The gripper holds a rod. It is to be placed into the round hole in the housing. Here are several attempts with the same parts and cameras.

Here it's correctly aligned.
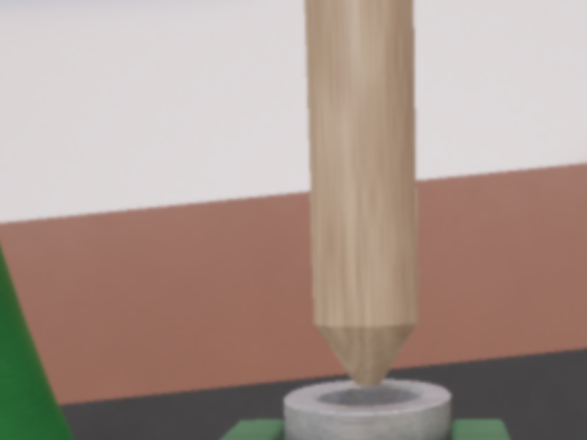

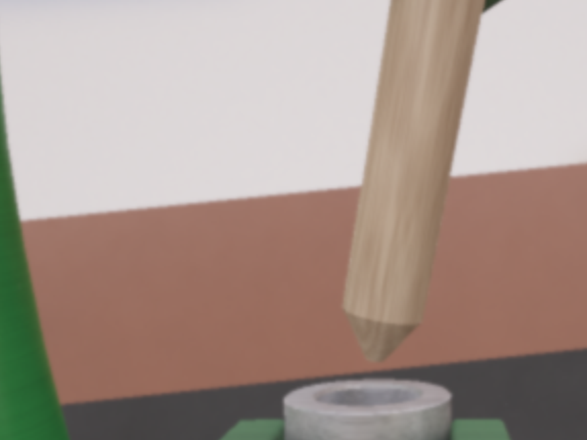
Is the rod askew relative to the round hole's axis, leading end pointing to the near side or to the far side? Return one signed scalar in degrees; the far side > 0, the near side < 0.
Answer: 9
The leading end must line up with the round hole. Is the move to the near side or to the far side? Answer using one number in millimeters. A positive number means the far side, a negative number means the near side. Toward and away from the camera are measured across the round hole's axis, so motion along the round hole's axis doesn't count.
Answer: -32
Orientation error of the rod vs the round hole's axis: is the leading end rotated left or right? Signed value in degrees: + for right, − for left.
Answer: -11

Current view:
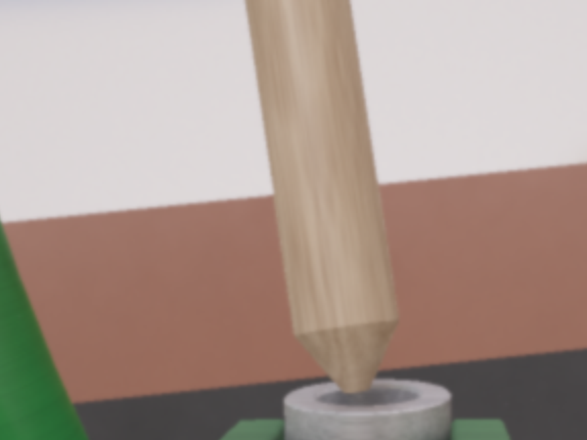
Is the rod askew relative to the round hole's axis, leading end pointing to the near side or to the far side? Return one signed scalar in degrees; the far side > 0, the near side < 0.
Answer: -7
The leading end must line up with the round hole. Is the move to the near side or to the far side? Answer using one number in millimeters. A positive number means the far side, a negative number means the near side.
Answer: 3
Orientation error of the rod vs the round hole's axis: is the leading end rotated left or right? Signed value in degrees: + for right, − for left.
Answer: 7

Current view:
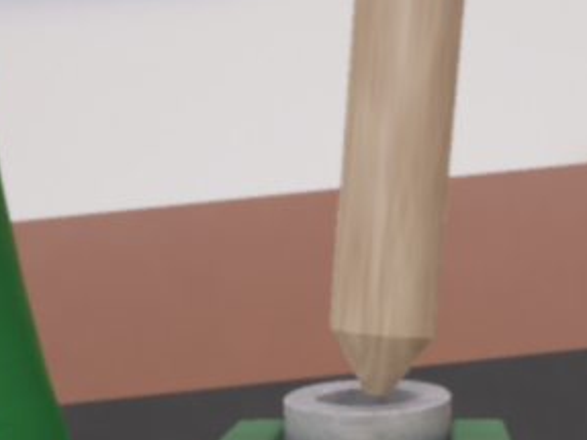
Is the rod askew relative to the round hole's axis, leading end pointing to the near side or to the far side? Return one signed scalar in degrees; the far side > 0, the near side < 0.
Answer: 0
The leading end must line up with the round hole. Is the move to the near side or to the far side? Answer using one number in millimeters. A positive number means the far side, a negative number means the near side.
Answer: 2
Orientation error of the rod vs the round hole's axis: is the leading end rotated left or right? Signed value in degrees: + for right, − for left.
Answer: -6

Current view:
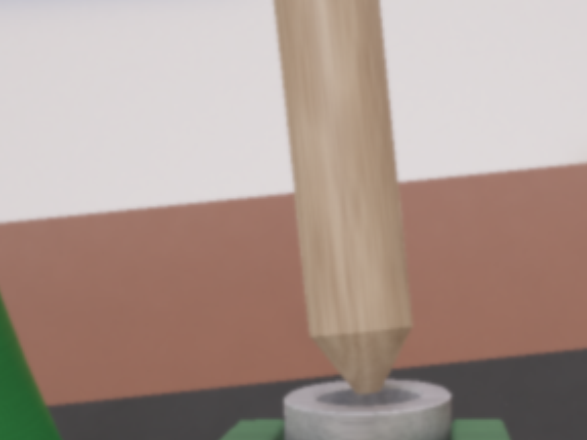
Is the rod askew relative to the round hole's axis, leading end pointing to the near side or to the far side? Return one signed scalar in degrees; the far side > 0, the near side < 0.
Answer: -3
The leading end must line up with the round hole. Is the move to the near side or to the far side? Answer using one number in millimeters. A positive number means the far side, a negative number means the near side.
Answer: 0
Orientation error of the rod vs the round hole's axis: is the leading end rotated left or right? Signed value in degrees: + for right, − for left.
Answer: 5

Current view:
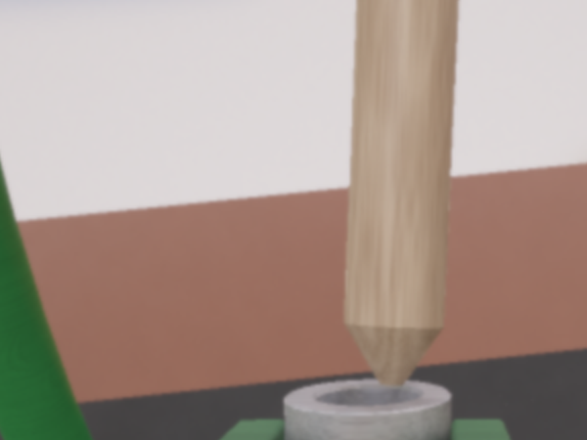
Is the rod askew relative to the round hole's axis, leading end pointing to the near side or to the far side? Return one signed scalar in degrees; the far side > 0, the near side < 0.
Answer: -2
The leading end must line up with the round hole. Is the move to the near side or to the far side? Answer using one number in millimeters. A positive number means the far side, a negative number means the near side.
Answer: -4
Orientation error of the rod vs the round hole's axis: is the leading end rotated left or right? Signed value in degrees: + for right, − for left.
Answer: -3

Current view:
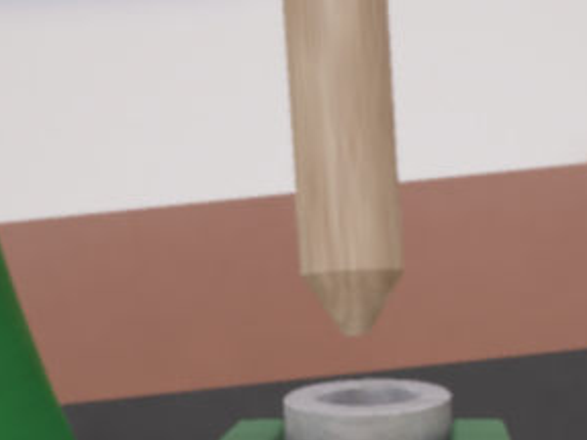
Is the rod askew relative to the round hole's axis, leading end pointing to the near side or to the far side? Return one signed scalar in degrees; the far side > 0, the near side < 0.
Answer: -2
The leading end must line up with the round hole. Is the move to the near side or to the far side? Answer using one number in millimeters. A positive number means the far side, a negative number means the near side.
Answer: -2
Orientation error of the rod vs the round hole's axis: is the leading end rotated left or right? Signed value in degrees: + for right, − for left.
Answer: 2

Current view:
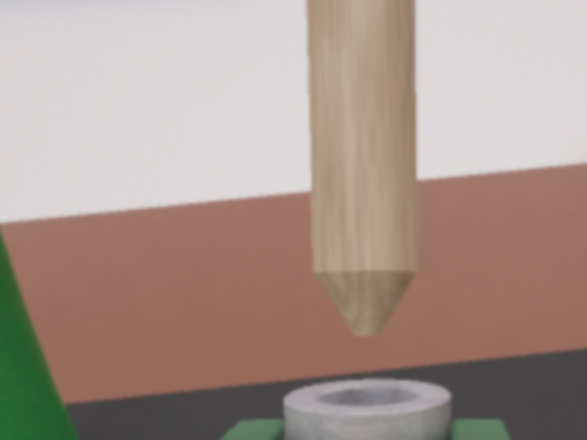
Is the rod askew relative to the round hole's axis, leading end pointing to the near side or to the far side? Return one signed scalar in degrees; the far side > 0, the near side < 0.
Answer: 0
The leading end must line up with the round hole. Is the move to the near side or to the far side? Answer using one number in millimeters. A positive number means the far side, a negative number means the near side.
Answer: 0
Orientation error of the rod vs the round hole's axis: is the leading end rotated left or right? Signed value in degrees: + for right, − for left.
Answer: 0
